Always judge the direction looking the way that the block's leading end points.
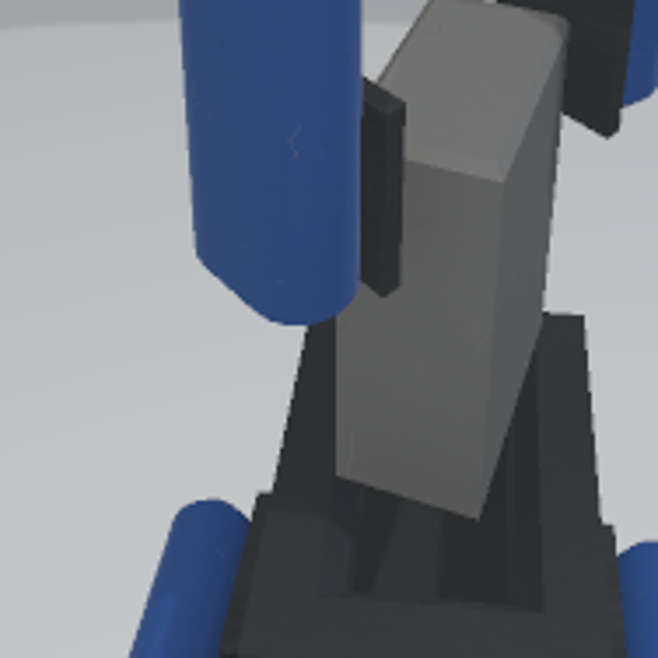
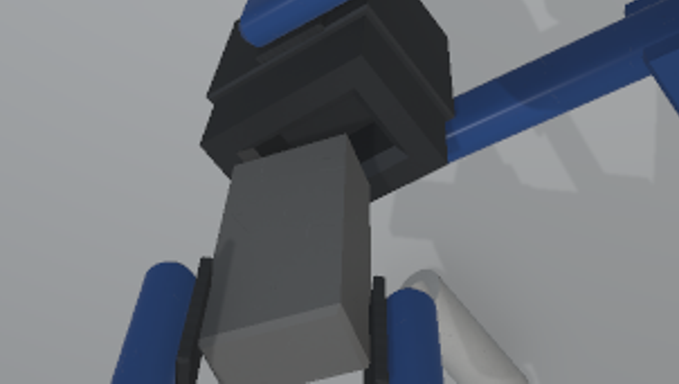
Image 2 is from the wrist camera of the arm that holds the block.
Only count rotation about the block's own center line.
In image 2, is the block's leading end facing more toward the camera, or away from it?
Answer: Away
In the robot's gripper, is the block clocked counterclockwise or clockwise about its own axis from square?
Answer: Counterclockwise
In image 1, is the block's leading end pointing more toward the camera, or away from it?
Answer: Away
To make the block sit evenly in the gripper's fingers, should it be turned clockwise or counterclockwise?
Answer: Clockwise
